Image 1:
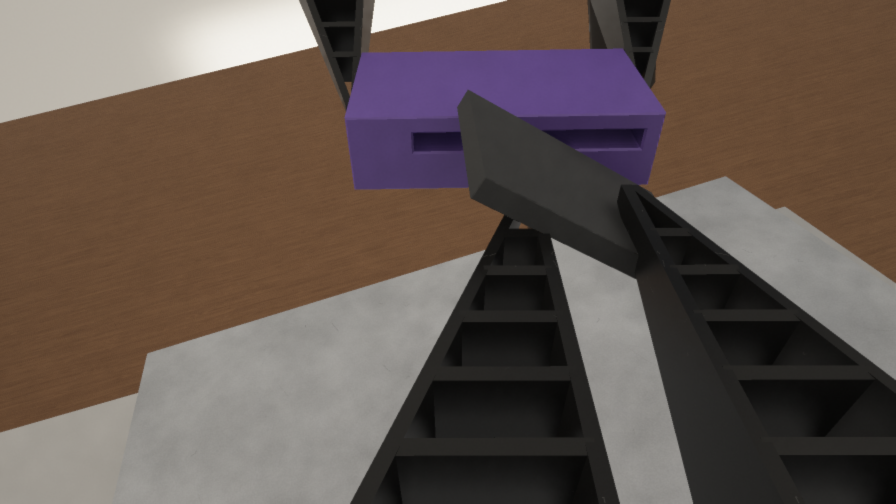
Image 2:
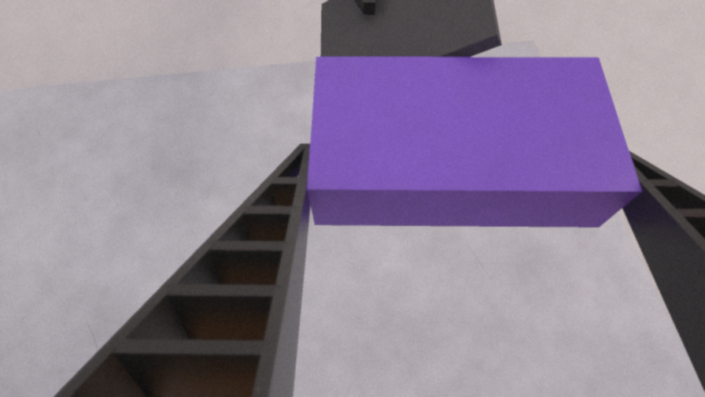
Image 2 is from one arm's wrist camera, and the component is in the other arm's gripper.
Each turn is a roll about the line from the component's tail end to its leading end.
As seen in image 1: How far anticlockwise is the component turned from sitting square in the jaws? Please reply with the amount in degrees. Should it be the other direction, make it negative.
-31

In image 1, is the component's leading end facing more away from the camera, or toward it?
Away
